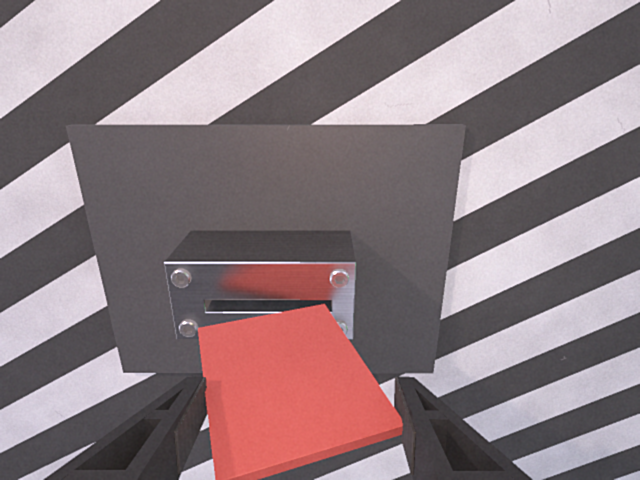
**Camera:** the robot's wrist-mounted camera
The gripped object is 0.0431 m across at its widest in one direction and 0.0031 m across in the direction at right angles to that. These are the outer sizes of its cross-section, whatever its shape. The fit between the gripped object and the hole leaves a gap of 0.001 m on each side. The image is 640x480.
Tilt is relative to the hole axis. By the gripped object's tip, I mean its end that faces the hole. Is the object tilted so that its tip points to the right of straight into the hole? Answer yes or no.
no
